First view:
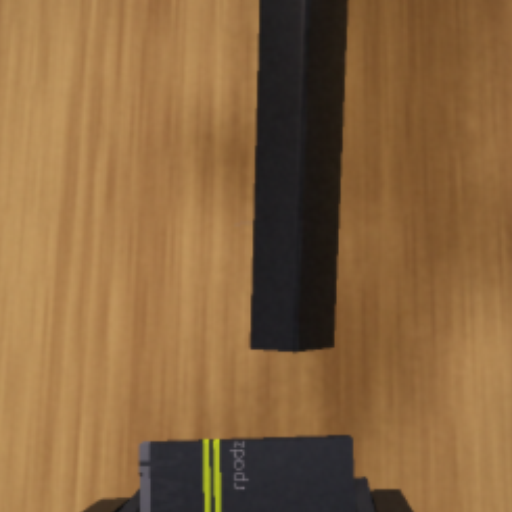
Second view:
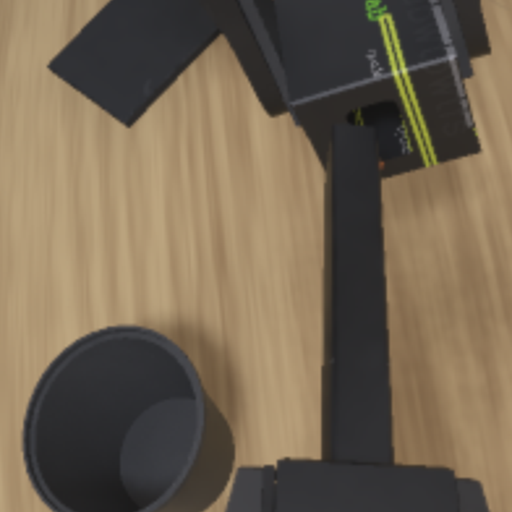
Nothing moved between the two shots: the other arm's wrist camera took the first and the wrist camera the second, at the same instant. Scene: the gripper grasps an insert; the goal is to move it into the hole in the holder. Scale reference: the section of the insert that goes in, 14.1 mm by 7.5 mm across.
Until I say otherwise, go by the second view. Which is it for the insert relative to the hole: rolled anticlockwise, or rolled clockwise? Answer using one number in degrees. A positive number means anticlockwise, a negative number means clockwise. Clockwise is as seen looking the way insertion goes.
-24
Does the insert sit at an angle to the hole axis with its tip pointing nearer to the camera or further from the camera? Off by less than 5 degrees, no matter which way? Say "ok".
further
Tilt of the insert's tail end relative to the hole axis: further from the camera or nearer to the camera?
nearer
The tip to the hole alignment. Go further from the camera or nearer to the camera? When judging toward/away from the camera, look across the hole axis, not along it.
further
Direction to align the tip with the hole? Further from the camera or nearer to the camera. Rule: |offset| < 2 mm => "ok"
further
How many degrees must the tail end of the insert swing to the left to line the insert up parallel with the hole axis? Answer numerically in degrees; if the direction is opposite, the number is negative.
-6
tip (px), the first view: [293, 348]
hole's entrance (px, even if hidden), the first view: [268, 440]
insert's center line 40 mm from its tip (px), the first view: [303, 63]
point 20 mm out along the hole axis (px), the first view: [264, 315]
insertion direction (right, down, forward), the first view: [0.03, 1.00, -0.08]
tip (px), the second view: [350, 158]
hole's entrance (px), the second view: [380, 133]
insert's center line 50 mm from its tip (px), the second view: [354, 403]
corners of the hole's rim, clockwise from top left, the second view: [343, 112], [394, 97], [414, 152], [367, 165]
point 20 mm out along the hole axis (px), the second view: [399, 217]
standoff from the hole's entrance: 0.0130 m
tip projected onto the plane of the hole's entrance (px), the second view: [339, 103]
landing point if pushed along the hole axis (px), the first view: [296, 437]
